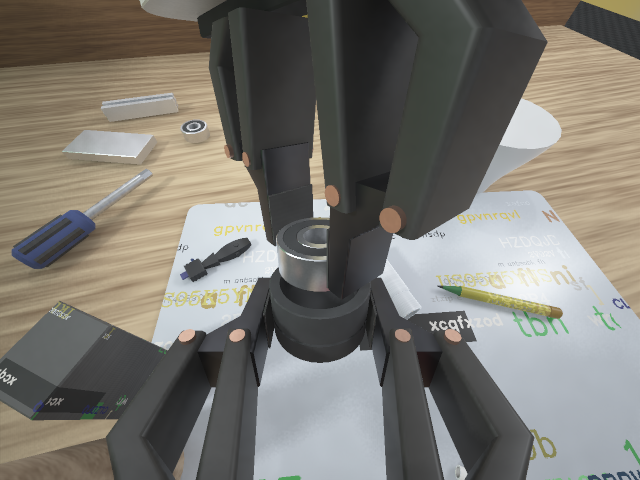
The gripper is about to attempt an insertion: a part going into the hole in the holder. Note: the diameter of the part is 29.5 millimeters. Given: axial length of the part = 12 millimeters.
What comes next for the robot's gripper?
It's lined up and straight, so guide it straight in.

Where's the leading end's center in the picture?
(319, 263)

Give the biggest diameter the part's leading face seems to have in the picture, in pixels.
82

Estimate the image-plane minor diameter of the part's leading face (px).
48

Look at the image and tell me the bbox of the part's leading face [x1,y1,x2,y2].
[278, 243, 360, 291]

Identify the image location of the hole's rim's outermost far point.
(319, 256)

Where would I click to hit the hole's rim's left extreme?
(280, 279)

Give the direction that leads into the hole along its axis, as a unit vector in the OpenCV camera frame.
[0.00, 0.86, 0.51]

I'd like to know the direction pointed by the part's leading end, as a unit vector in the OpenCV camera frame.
[0.00, 0.86, 0.51]

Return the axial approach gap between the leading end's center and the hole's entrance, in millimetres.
7.2

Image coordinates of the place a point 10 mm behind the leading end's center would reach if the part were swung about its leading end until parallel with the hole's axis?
(319, 240)

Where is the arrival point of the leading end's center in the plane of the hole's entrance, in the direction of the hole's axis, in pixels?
(319, 279)
